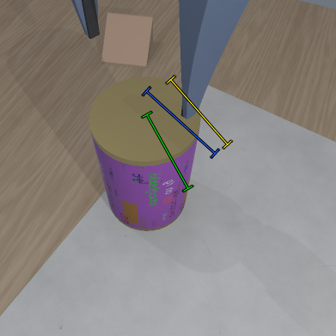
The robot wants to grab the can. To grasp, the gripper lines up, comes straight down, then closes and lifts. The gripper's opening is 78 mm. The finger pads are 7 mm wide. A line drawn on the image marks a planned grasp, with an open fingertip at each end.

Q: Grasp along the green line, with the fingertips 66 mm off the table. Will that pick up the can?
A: Yes
